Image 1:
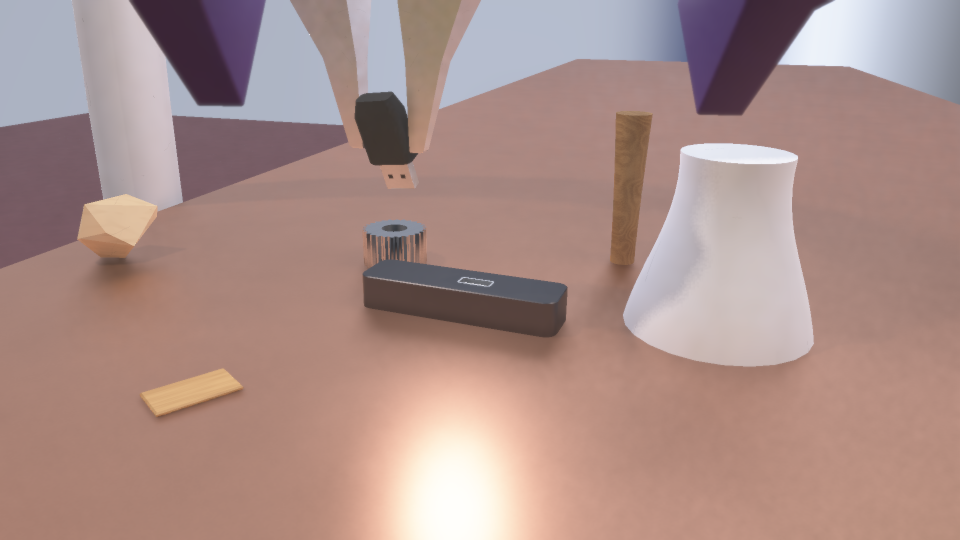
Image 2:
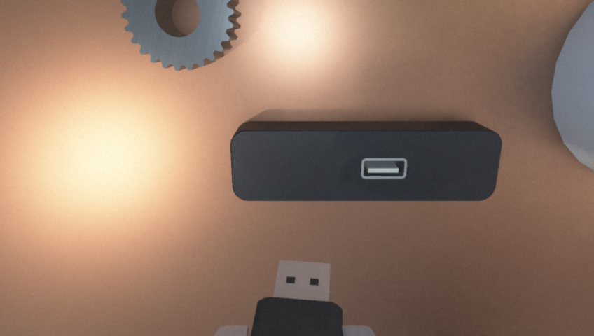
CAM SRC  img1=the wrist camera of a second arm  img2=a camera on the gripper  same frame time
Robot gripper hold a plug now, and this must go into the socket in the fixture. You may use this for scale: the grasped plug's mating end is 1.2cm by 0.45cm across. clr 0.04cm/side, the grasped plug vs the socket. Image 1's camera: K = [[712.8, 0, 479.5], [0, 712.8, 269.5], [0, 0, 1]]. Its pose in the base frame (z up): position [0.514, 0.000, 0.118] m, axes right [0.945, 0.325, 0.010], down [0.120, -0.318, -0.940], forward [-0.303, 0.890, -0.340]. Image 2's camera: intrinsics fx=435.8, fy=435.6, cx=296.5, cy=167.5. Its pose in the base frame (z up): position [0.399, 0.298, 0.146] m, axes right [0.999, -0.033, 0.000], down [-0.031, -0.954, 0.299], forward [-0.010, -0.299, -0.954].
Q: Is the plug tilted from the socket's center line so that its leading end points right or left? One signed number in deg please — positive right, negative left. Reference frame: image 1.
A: 14

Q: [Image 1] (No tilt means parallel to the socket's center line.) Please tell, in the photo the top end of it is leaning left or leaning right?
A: left

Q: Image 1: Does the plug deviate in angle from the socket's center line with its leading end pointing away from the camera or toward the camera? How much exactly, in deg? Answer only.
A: Away, 17 degrees

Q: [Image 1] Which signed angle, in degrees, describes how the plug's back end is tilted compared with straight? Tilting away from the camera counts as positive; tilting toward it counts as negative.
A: -17°

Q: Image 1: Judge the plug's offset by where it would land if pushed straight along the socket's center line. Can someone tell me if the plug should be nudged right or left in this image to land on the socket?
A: It should be nudged right.
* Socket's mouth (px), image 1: (475, 281)
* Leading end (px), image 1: (403, 186)
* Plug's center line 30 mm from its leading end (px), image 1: (380, 115)
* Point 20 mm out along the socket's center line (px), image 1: (476, 234)
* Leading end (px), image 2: (304, 267)
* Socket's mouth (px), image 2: (383, 168)
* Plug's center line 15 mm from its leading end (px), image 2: (298, 323)
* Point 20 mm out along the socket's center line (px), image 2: (397, 190)
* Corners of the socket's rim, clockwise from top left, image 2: (364, 160), (404, 160), (403, 176), (363, 176)
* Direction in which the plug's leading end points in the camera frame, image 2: [0.10, -0.61, 0.78]
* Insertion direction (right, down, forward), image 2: [0.00, -0.30, 0.95]
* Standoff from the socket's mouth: 40.0 mm
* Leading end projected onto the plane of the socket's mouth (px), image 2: (302, 203)
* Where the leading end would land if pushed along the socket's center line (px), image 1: (406, 283)
